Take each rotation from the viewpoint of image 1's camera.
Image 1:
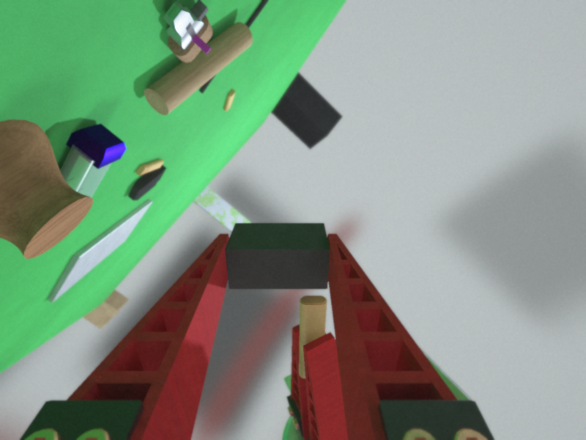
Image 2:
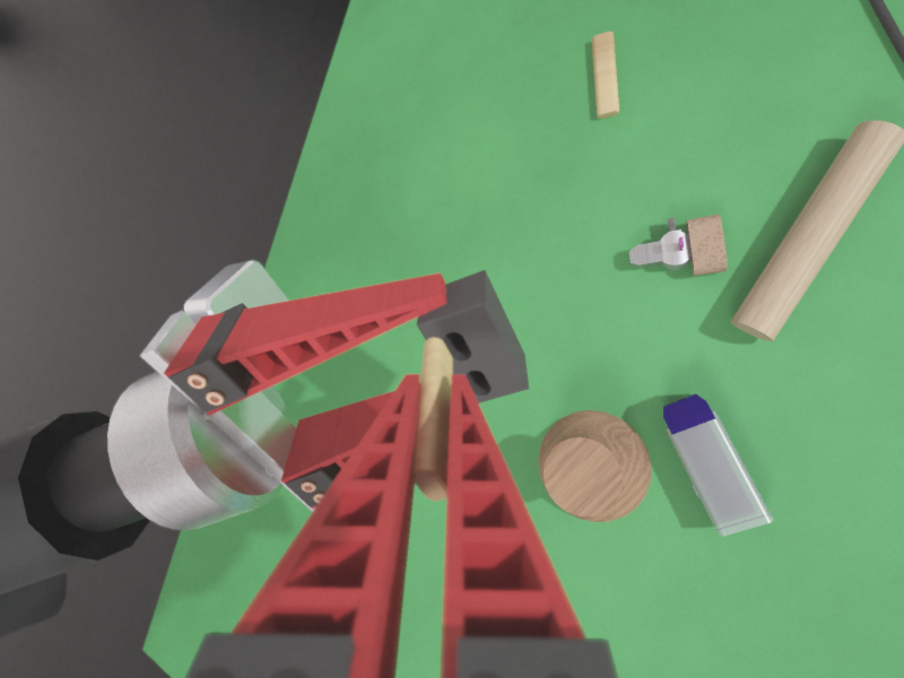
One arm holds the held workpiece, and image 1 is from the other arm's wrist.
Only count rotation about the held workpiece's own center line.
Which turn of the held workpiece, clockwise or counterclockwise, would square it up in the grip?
counterclockwise
